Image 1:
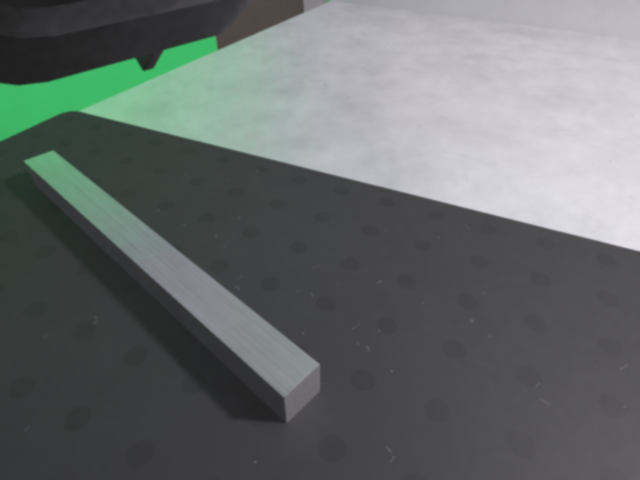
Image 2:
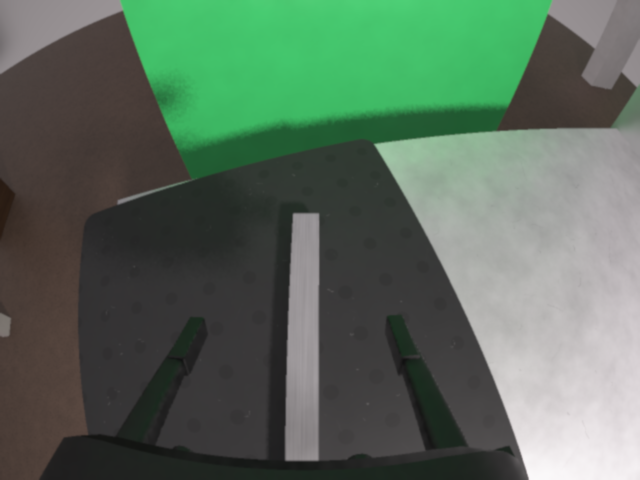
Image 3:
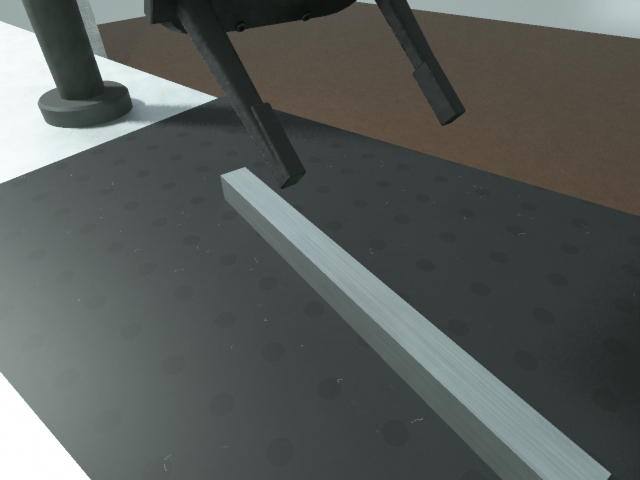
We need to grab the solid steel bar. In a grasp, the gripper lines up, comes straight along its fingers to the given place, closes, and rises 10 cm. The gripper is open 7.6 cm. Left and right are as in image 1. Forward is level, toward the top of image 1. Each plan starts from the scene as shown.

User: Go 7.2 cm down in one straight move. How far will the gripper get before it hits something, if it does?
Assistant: All the way

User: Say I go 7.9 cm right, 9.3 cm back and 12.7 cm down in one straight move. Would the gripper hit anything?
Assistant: Yes.

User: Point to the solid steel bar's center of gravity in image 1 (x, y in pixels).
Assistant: (138, 250)

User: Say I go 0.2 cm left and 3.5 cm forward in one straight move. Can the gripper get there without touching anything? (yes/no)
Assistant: yes

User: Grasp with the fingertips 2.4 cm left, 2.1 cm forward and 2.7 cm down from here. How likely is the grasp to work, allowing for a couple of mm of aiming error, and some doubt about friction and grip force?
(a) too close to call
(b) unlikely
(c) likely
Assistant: b

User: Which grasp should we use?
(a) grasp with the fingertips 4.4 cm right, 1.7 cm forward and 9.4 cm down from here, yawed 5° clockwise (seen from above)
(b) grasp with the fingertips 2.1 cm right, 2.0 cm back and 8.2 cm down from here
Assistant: (b)

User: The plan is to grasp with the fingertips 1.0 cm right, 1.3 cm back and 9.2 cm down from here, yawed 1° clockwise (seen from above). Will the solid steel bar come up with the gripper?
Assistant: Yes

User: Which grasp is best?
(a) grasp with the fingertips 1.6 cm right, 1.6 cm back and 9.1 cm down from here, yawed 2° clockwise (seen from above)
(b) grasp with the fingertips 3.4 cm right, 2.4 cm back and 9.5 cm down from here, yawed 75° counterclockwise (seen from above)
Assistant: (a)

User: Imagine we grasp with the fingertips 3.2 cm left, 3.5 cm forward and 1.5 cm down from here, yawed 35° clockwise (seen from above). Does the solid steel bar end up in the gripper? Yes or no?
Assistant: No

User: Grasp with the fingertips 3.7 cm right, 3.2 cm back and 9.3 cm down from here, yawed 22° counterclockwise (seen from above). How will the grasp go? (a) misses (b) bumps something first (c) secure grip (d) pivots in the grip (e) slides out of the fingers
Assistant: d
